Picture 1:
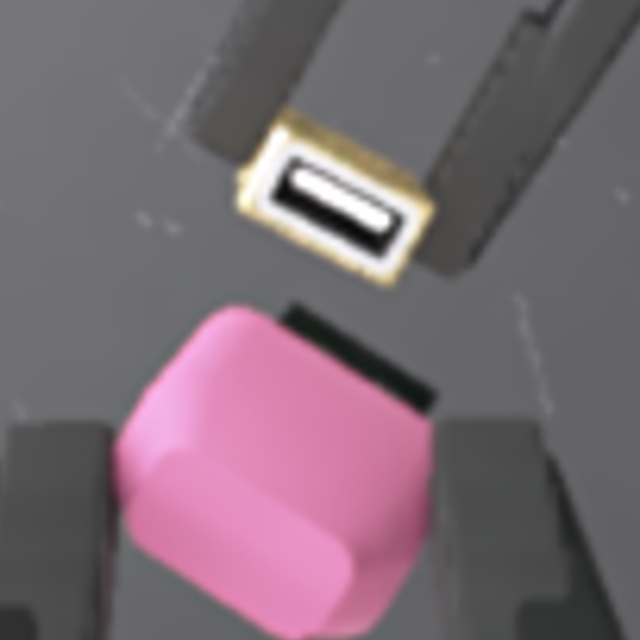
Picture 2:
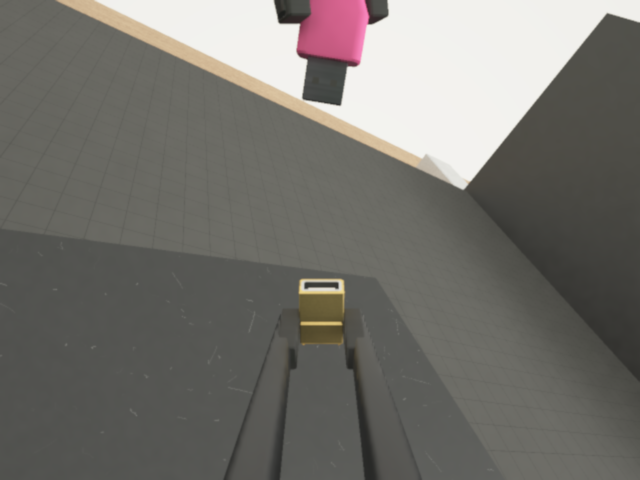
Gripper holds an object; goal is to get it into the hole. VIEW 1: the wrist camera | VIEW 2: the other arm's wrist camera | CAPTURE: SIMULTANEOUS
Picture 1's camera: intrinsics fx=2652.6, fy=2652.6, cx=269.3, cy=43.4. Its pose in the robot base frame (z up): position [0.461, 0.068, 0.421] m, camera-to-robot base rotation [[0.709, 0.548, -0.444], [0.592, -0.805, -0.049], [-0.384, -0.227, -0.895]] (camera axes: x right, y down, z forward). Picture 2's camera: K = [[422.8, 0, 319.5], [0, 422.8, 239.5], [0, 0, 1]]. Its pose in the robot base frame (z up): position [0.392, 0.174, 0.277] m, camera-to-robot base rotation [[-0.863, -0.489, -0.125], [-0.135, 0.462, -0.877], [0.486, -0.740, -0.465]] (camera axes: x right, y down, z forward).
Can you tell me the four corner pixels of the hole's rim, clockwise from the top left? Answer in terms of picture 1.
(291, 152), (409, 216), (383, 264), (264, 200)
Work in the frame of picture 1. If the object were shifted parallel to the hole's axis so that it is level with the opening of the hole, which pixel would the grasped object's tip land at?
(321, 238)
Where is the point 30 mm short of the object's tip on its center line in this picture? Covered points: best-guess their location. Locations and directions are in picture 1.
(241, 539)
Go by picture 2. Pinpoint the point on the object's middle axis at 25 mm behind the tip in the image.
(335, 12)
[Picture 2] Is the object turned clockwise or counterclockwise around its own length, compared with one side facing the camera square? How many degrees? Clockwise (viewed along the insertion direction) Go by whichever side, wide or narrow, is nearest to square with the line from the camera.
clockwise, 1°
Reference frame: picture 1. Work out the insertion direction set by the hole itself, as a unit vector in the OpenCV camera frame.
[-0.01, -0.07, 1.00]
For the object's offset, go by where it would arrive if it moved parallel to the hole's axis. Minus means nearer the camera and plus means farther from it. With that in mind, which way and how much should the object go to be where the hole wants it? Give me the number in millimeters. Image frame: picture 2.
-3.2 mm
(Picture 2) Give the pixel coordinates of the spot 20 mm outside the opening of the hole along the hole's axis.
(321, 236)
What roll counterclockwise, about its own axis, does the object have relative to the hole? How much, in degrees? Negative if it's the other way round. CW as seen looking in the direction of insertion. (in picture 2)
-2
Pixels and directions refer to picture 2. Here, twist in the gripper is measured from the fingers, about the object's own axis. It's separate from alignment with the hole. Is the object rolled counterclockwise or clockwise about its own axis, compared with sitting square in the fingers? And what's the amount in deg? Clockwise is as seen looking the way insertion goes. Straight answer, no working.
clockwise, 30°
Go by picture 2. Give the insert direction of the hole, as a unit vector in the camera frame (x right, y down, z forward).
[0.00, 0.88, 0.47]
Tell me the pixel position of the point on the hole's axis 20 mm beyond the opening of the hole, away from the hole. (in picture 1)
(346, 239)
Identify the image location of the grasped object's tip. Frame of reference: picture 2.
(321, 102)
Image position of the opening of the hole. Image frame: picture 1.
(337, 208)
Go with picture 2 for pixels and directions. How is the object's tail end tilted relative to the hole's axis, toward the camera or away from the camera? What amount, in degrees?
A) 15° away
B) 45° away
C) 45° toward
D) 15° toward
A
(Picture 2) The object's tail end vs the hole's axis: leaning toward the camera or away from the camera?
away
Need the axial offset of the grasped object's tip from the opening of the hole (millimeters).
63.5 mm
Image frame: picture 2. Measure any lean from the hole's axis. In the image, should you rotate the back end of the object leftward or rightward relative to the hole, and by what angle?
Leftward, 9°
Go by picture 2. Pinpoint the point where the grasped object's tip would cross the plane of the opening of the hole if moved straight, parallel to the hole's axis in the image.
(321, 280)
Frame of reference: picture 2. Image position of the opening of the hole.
(321, 285)
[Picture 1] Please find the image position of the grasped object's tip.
(351, 370)
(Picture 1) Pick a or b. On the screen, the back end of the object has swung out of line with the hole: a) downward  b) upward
a
